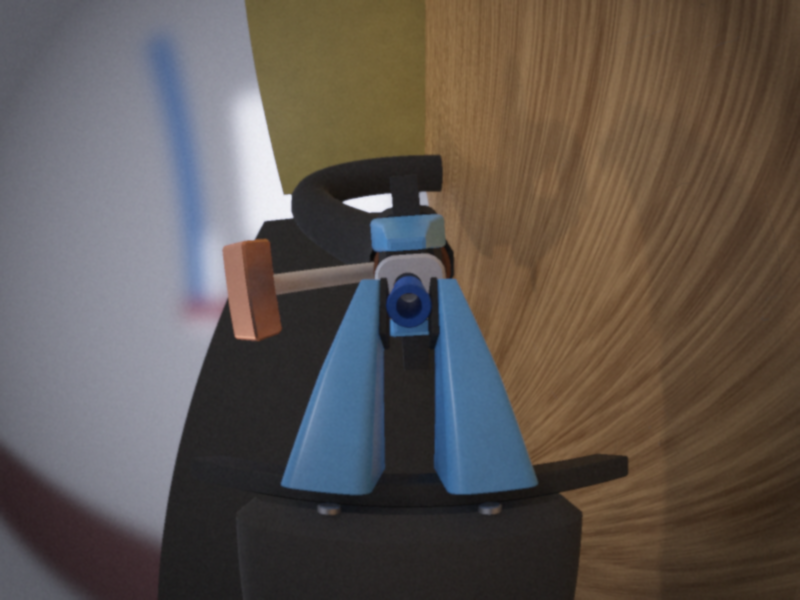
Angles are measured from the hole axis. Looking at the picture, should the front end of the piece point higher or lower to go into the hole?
higher
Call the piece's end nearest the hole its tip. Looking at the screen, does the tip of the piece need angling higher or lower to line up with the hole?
Higher
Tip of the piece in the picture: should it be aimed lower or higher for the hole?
higher
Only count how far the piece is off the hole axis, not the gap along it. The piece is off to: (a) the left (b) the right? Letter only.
b
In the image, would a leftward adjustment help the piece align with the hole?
Yes
